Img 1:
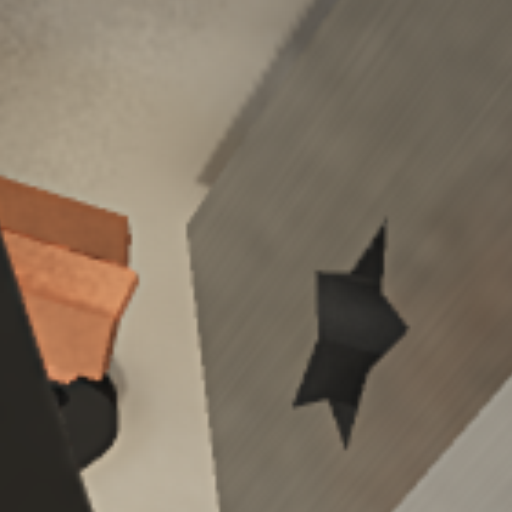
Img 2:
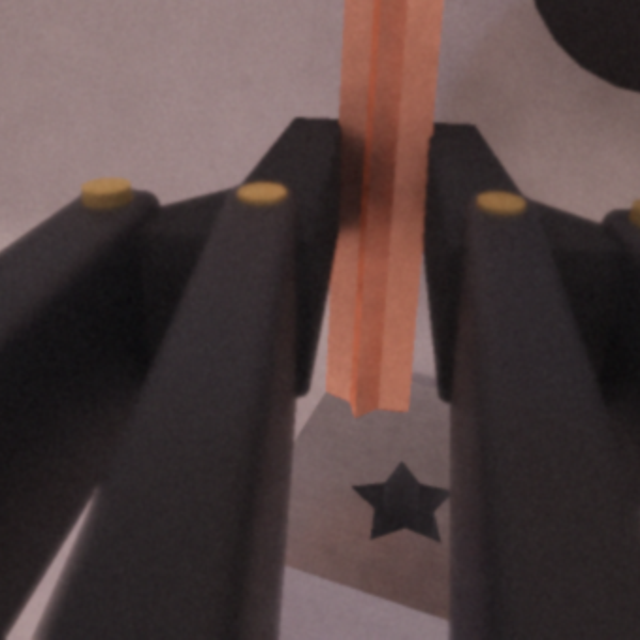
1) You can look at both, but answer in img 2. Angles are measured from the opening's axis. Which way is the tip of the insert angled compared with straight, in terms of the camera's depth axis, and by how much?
Toward the camera, 6°

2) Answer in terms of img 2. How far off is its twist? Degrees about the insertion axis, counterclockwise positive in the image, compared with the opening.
+17

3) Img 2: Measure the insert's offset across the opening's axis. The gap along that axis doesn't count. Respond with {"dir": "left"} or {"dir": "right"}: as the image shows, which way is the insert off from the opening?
{"dir": "left"}

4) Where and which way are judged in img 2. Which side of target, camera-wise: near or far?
Far.

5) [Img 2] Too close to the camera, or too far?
Too far.
